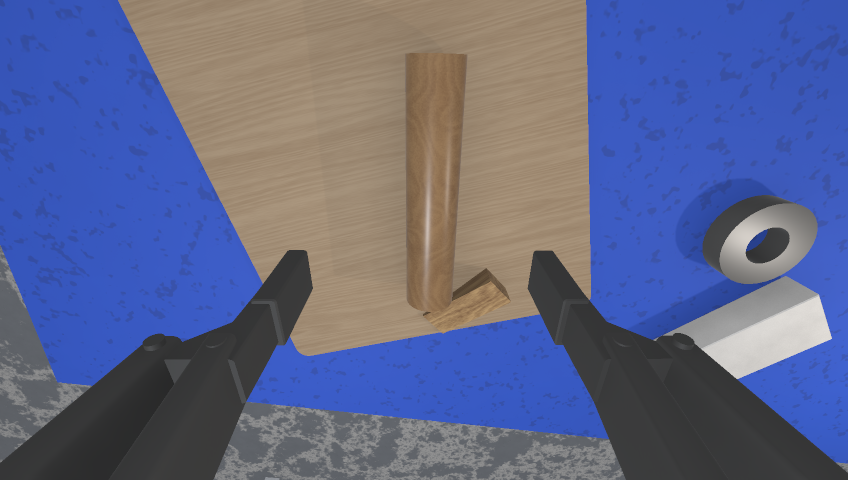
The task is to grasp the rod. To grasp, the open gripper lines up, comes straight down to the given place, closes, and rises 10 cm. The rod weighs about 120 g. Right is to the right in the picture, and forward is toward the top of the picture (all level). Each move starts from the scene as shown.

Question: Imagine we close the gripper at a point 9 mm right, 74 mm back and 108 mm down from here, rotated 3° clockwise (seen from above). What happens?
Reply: It slips out of the fingers as they lift.

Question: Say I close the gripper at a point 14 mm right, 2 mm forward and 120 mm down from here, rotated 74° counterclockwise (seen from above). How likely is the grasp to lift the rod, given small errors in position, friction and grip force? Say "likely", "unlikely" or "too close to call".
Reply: unlikely

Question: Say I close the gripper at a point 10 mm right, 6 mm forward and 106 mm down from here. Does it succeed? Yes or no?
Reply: No

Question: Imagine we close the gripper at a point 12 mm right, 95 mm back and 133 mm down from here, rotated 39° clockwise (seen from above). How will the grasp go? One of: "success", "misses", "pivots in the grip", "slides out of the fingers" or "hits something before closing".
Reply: hits something before closing

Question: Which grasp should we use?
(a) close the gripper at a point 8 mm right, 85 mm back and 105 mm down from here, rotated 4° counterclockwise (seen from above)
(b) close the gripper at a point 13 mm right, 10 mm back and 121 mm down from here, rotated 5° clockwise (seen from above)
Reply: (b)

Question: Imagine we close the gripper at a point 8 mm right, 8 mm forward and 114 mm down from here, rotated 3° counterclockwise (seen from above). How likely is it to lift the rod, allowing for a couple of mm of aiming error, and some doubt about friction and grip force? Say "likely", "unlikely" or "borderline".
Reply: borderline

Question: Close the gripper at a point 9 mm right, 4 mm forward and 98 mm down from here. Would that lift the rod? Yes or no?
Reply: No
